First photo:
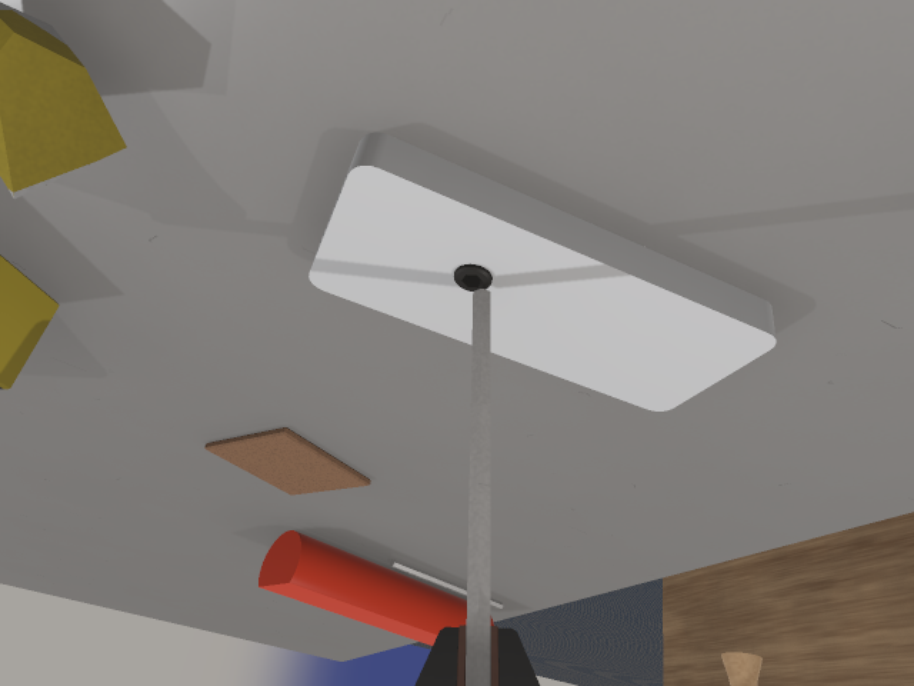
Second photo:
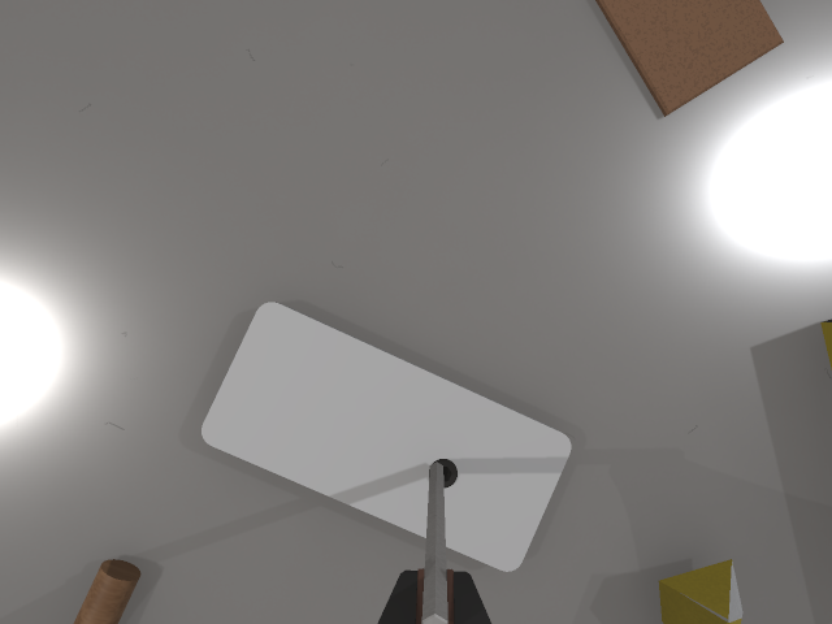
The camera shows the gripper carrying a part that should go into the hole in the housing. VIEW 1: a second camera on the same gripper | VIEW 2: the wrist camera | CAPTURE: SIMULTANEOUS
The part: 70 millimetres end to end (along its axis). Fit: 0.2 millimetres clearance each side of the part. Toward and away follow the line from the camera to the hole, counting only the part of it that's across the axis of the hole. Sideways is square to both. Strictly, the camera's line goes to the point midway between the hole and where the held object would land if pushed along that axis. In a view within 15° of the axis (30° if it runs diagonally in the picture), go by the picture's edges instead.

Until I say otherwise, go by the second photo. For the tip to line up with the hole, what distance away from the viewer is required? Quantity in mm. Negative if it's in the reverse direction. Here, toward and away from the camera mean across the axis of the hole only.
2.2
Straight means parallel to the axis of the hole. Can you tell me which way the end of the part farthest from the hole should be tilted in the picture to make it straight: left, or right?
Right
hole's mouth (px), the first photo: (472, 281)
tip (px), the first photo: (481, 293)
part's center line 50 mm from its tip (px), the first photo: (478, 590)
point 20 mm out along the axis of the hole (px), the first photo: (454, 380)
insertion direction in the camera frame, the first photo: [0.15, -0.82, 0.55]
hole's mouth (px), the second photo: (443, 474)
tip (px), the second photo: (436, 469)
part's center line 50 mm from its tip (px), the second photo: (435, 559)
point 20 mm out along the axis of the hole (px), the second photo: (457, 499)
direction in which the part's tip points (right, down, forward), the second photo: [0.02, -0.01, 1.00]
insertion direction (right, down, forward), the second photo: [-0.11, 0.01, 0.99]
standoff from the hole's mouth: 1.3 mm
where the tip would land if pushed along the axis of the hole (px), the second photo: (435, 467)
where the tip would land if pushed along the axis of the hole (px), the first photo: (482, 287)
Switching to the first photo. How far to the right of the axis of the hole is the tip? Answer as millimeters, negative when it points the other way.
2.0
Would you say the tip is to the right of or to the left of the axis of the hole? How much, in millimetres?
right, 2.0 mm
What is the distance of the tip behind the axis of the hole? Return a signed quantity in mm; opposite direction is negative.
1.3
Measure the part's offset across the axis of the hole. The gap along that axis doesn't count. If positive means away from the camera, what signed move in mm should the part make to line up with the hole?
-1.3 mm
